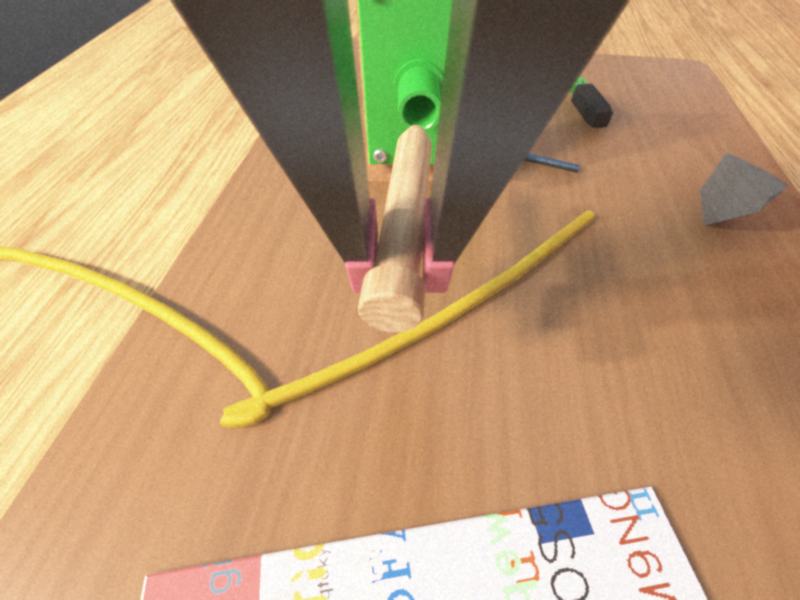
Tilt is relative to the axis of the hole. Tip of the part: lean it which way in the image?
Left
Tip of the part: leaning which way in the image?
Right
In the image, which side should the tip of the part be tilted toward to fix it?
Left
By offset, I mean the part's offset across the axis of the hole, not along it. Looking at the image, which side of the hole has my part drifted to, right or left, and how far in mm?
Left, 1.6 mm
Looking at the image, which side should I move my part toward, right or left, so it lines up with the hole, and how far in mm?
Right, 1.6 mm
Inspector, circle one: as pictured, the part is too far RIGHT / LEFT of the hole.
Left
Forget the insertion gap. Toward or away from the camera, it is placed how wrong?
Too much toward the camera
